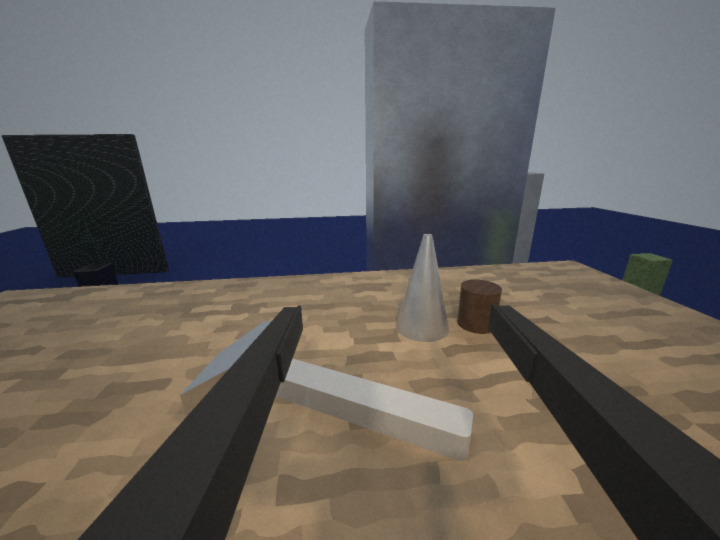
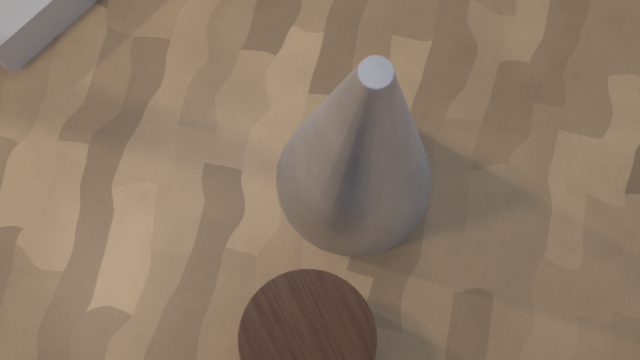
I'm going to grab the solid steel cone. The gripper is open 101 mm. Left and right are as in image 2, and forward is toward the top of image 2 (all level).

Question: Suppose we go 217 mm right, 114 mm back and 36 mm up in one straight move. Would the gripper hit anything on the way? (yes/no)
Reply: no
